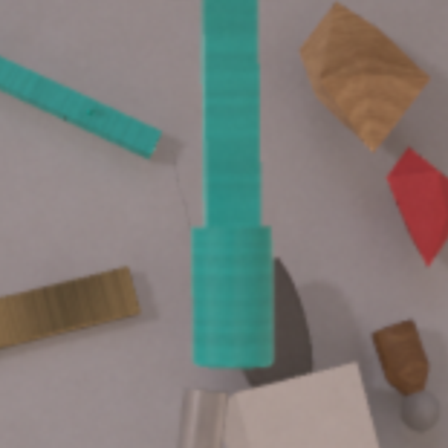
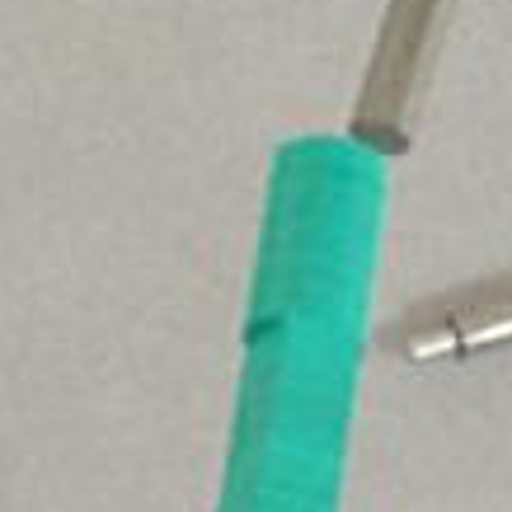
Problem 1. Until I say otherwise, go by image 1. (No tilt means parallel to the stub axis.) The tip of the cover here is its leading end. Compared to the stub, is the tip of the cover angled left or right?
Right.
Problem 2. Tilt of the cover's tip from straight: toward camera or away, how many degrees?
Away, 6°
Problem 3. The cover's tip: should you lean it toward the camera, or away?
toward
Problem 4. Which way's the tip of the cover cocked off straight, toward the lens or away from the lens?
Away
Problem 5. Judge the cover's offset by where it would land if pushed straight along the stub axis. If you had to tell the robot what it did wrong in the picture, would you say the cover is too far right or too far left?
I'd say it's too far right.
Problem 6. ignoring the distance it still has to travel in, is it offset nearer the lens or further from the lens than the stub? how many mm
further from the lens, 1 mm
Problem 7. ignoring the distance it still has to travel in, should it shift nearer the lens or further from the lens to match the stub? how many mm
nearer the lens, 1 mm
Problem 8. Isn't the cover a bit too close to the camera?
No
